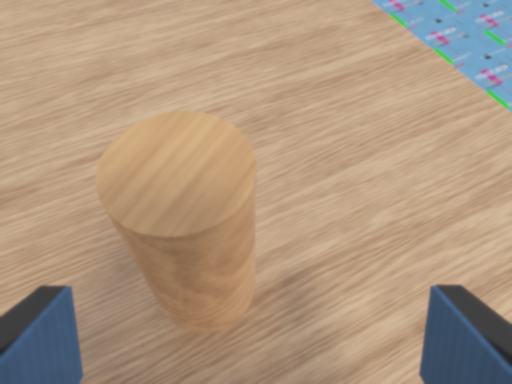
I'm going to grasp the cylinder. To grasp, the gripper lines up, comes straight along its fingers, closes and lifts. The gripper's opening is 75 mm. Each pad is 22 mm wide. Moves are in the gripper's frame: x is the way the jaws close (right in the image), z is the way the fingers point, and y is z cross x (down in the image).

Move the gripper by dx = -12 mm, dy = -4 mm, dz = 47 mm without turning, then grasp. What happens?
It's held firmly, and lifts cleanly.
